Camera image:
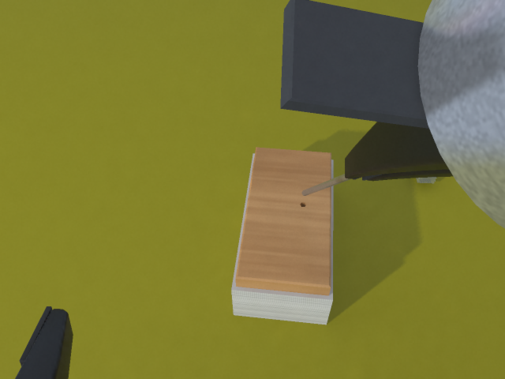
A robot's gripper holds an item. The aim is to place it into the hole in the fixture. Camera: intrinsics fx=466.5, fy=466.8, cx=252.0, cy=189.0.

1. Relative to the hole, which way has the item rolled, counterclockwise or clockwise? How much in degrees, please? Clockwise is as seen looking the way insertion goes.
Unclear from this view: probably between 14° clockwise and 38° counterclockwise. I'd look again from closer, or from another side.
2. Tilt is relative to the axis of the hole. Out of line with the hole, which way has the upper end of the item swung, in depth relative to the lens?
Toward the lens
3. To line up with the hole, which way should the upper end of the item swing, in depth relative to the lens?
Away from the lens
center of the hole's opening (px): (303, 204)
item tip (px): (304, 193)
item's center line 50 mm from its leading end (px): (344, 177)
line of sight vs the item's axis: 23°
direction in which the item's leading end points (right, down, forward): [-0.26, 0.15, 0.96]
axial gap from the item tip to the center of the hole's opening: 11.3 mm
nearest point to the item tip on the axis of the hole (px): (304, 192)
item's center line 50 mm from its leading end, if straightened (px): (312, 125)
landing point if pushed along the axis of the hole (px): (302, 205)
